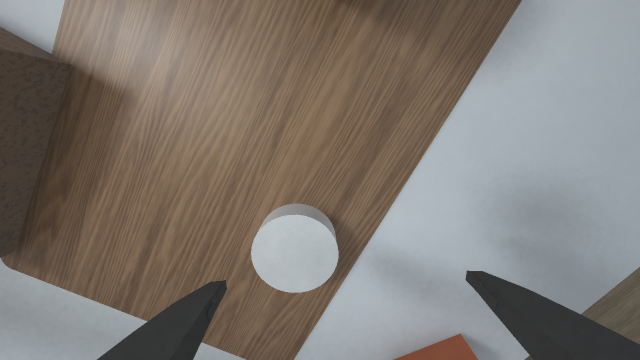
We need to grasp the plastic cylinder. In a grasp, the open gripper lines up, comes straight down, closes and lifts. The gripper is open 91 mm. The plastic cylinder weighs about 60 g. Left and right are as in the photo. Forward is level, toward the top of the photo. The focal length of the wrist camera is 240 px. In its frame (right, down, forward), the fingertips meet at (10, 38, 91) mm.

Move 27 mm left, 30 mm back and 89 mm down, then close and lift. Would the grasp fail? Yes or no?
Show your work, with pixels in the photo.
Open fingertips: (236, 241) and (355, 237)
Their height above the table: 6 mm
Way in: clear.
The fingers overlap it by 16 mm from their tips.
Width at the pads: 60 mm
Once gripped, the pads press on it head-on.
Weight: about 60 g
Center of mass: (296, 247), 4 mm horizontally from the middle of where it's gripped
The pads can hold that.
Answer: No
